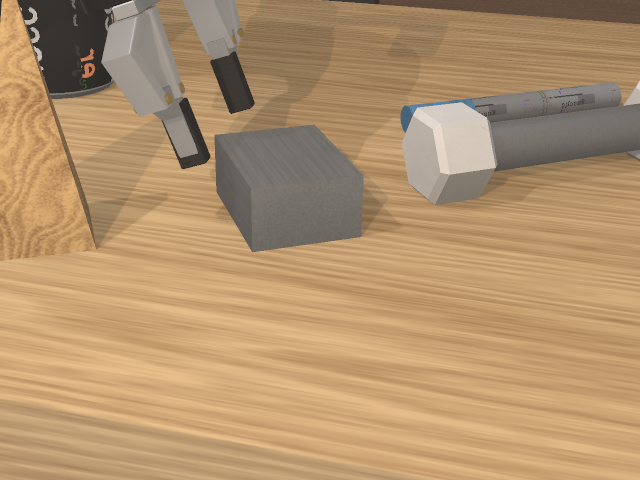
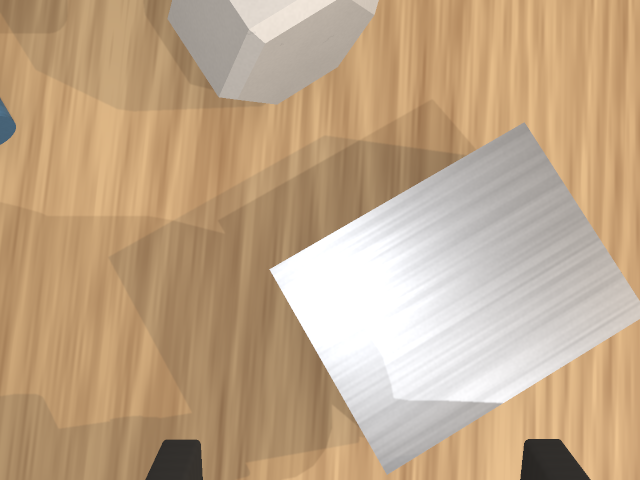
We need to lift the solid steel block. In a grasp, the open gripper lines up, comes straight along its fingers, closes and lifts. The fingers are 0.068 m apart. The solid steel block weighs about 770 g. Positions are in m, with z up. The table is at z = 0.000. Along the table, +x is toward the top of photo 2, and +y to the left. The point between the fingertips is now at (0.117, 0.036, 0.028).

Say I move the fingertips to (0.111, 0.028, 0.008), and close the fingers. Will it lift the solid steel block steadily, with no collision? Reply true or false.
false

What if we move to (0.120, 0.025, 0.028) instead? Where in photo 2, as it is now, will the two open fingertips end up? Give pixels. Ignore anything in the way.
(255, 451) and (572, 451)

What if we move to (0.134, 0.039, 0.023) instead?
(197, 377) and (498, 377)

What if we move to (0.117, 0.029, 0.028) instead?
(236, 463) and (554, 463)

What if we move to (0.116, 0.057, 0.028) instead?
(102, 467) and (422, 467)
